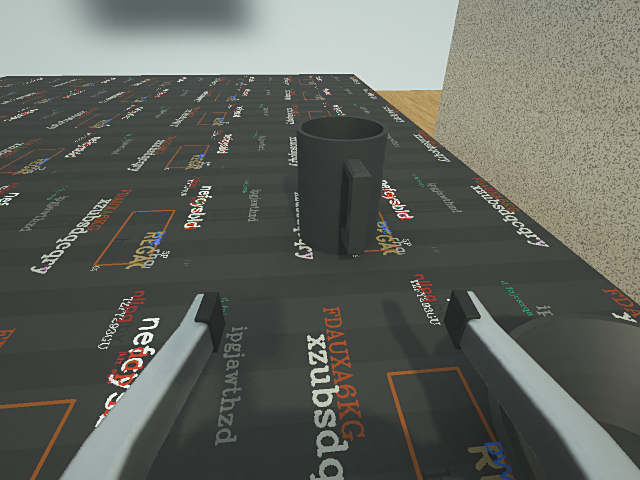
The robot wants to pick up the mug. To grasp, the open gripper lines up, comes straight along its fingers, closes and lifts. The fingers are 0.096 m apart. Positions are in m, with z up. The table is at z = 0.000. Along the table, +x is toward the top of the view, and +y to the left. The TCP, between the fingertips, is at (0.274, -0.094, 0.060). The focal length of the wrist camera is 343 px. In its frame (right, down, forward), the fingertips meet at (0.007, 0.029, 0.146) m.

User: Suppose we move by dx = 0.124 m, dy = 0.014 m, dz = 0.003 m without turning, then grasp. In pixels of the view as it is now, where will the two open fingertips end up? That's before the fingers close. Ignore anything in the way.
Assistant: (243, 181) and (375, 181)

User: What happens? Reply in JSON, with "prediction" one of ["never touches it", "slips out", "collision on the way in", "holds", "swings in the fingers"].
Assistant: {"prediction": "holds"}
